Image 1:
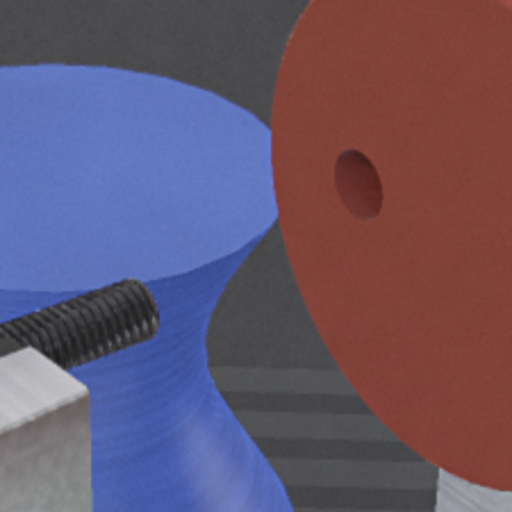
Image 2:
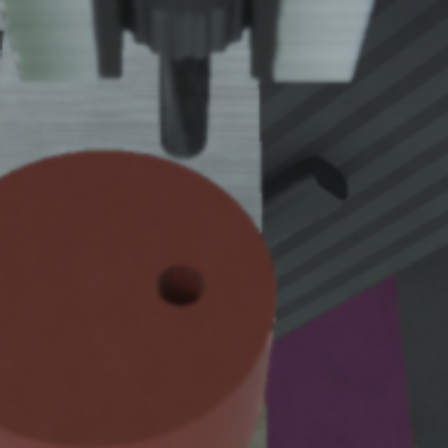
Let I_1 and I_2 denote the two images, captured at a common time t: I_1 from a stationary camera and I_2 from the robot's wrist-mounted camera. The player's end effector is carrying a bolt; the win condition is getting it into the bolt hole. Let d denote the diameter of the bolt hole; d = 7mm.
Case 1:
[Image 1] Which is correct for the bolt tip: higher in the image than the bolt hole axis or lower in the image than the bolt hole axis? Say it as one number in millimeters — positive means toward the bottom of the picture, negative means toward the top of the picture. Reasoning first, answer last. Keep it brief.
Leading end at (141, 308), bolt hole at (358, 185)
Gap along the axis ≈ 24.9 mm
Pushed straight in, it lands at (354, 229)
Its miss has a component of 39.8 px toward the bottom of the picture
Scale that way ≈ 10.63 px/mm
Offset = 39.8 / 10.63 = 3.7 mm
Answer: 3.7
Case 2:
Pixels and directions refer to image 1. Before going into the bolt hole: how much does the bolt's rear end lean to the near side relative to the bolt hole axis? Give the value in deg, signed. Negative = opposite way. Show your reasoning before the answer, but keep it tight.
If it were straight, the bolt would be seen about 60° from end-on
It's seen about 60° from end-on
Its rear end leans 60 - 60 = 0°
Answer: 0
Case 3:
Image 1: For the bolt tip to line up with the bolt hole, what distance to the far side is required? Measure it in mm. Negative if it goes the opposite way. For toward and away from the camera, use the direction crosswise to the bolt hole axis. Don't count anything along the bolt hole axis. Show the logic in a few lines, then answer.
Image 1: leading end at (141, 308), bolt hole at (358, 185)
Image 2: leading end at (183, 142), bolt hole at (180, 285)
Let g be the gap along the axis, d the offset away from image 1's camera, and s the offset downward in image 1
s ≈ 3.7 mm
In image 1 it looks 21.9 mm out along the axis: 0.81 g + 0.59 d - 0.01 s = 21.9
In image 2 it looks 0.4 mm across the axis (right is positive): 0.82 d - 0.58 s = 0.4
Solving: g = 24.8 mm, d = 3.1 mm
Answer: -3.1
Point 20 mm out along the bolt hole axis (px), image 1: (187, 246)
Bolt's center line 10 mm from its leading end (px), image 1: (47, 342)
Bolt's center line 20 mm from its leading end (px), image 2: (185, 20)
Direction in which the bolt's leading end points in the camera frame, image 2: [-0.01, 0.53, 0.85]
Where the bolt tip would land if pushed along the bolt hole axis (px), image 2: (183, 256)
